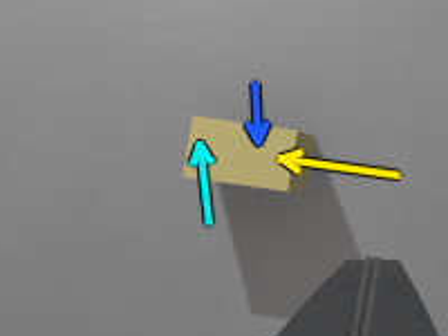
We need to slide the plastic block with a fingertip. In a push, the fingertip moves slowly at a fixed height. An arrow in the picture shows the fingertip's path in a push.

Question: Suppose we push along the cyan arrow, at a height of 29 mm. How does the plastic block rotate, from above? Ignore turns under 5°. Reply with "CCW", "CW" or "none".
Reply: CW
